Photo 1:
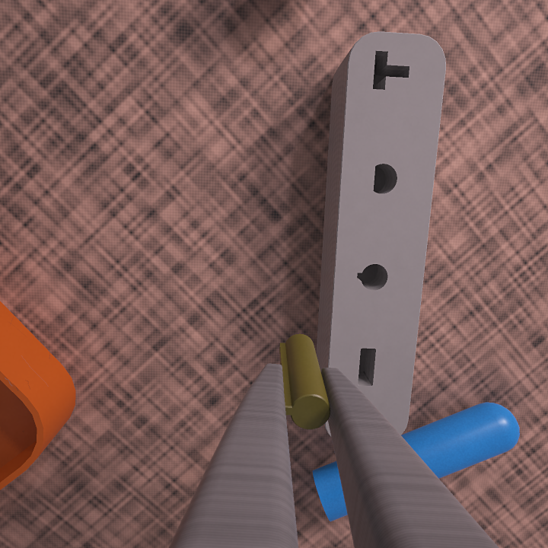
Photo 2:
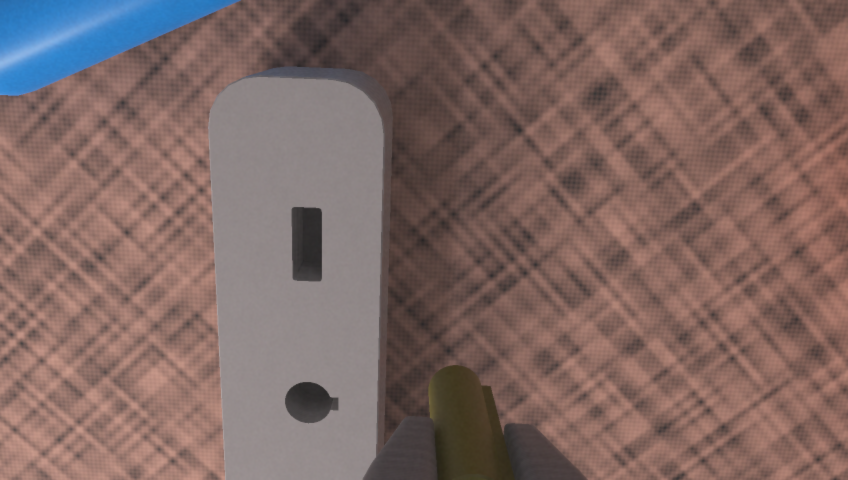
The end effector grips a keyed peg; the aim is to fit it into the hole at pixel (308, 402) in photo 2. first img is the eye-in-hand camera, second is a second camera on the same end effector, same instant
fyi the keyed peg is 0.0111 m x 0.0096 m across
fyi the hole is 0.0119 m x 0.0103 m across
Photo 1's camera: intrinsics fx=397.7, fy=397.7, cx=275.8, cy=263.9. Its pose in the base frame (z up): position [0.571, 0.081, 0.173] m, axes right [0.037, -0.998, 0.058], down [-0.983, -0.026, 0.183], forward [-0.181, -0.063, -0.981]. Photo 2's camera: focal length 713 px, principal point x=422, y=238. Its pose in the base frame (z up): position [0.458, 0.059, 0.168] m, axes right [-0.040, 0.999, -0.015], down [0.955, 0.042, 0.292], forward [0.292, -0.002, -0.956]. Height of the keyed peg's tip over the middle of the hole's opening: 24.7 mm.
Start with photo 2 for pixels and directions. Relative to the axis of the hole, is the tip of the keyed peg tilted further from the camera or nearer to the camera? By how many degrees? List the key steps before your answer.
If it were straight, the keyed peg would be seen about 29° from end-on
It's seen about 26° from end-on
Its tail end leans 29 - 26 = 3° nearer to the camera, so its tip points further from the camera
=> 3° further

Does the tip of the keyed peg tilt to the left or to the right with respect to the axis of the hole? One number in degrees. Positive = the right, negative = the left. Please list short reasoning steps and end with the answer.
Tip at x=454, y=389
20 mm back along its center line: x=463, y=447
If it were straight, that would be at x=458, y=453
The difference has a component of 3.5 px to the right
At about 6.49 px/mm, that's 3.5 / 6.49 = 0.5 mm
Its tail end leans asin(0.5 / 20) = 1° that way, so its tip points to the left
=> -1

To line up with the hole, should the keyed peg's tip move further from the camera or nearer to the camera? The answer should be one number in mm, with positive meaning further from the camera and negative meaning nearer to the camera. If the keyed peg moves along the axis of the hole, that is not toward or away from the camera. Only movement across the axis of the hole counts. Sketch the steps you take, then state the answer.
Photo 2: tip at x=454, y=389, hole at x=308, y=402
Photo 1: tip at x=299, y=347, hole at x=374, y=277
Let g be the gap along the axis, d the offset away from photo 2's camera, and s the offset to the right in photo 2
s ≈ 28.4 mm
In photo 2 it looks -9.7 mm out along the axis: 0.52 g + 0.84 d - 0.14 s = -9.7
In photo 1 it looks -5.6 mm out along the axis: 0.36 g - 0.42 d - 0.84 s = -5.6
Solving: g = 24.8 mm, d = -22.2 mm
=> +22.2
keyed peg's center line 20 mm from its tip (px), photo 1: x=304, y=379
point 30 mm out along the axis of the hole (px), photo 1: x=403, y=298
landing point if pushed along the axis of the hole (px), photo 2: x=451, y=331
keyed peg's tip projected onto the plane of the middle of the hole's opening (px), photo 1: x=291, y=322

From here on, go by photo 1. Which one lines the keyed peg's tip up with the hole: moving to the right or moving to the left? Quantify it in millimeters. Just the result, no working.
31.5 mm right

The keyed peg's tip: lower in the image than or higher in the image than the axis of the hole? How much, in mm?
17.3 mm lower

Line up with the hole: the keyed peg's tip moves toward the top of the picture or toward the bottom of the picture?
up
